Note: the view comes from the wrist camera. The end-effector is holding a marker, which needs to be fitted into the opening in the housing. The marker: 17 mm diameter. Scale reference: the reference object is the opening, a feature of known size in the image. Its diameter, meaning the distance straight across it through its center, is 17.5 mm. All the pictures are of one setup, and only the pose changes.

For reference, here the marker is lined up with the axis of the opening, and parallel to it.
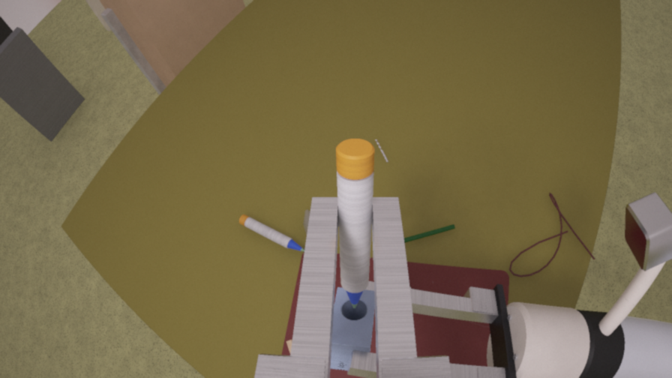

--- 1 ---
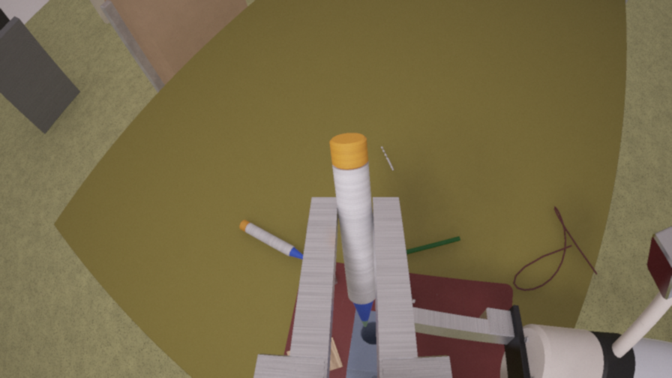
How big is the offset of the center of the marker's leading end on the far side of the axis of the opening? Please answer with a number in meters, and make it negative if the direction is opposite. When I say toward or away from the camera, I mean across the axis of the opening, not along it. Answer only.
0.000
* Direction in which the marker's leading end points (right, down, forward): [0.11, 0.89, 0.44]
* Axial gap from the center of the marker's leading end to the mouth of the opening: 0.007 m

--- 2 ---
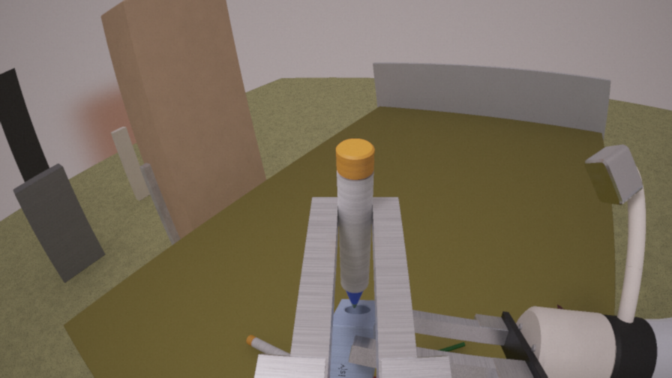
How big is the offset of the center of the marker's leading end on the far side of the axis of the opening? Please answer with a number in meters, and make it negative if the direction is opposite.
-0.001
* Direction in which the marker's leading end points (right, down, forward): [0.04, 0.79, 0.61]
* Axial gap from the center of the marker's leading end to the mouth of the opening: 0.002 m
